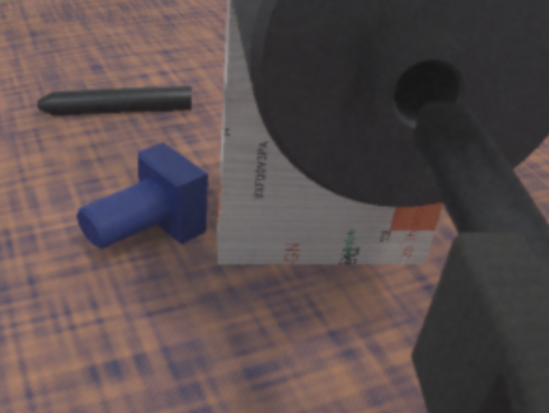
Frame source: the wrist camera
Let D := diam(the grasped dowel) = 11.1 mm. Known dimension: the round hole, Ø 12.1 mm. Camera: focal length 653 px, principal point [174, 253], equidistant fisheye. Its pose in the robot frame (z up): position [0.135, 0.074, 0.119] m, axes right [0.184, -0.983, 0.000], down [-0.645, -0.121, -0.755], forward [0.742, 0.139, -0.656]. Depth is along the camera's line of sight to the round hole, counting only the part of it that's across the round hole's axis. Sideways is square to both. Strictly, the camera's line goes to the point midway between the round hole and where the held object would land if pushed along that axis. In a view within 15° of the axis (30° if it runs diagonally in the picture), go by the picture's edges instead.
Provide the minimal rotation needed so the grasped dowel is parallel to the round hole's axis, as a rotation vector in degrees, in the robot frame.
[0, 0, 0]
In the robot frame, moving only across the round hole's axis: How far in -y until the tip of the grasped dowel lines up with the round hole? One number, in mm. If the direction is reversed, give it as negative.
2
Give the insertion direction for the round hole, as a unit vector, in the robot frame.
[0.98, 0.18, 0.00]
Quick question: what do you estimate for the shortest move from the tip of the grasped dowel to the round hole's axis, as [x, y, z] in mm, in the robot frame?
[0.3, -1.8, -0.3]
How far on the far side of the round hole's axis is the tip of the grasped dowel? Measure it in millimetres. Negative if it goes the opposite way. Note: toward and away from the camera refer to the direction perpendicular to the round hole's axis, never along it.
-1
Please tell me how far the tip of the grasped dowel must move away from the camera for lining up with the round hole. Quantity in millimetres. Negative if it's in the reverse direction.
1
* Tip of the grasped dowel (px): [432, 113]
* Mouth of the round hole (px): [428, 95]
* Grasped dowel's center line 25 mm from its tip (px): [489, 206]
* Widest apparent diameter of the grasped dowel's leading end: 27 px
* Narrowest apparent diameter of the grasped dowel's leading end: 23 px
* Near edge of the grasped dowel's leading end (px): [425, 103]
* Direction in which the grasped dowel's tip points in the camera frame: [0.00, -0.66, 0.75]
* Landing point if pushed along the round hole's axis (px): [419, 93]
